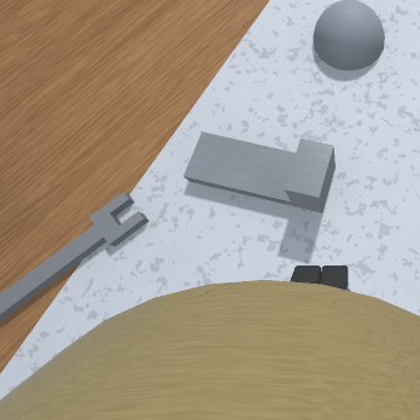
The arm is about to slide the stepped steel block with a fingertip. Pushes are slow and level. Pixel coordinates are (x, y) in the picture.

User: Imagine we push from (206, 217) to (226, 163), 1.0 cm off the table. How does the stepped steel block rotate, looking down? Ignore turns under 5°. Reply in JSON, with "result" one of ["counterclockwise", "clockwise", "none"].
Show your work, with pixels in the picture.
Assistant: In the picture, it goes mostly up.
The center of mass is at (278, 172).
The push's line passes left of the center of mass.
Pushing up, left of the center of mass, turns it clockwise.
Answer: {"result": "clockwise"}
